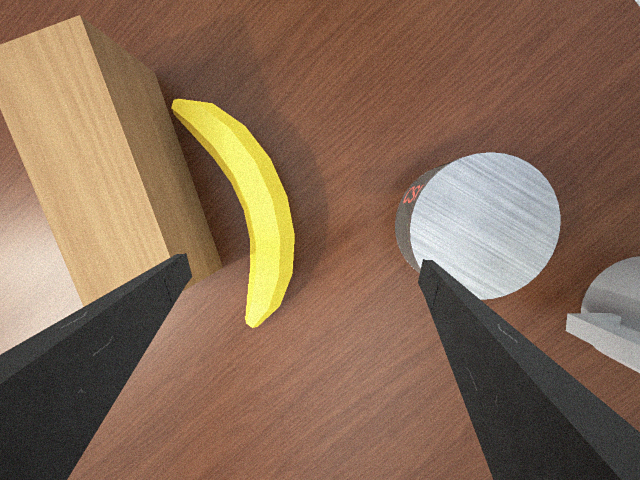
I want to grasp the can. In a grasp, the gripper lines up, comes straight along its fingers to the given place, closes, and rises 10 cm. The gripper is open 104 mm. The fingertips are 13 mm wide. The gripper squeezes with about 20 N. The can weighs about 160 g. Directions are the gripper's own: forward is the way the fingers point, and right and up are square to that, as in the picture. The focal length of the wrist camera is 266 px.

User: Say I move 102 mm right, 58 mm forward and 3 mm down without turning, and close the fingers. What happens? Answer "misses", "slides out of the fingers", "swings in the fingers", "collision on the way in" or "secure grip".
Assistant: secure grip
